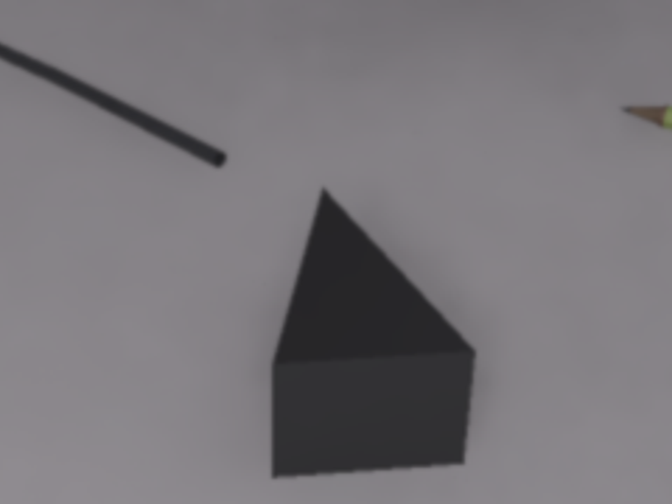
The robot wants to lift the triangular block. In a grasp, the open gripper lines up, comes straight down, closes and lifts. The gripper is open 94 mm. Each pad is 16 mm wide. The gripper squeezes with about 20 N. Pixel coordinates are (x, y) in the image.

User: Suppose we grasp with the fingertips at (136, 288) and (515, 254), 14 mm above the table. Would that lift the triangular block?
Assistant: Yes.
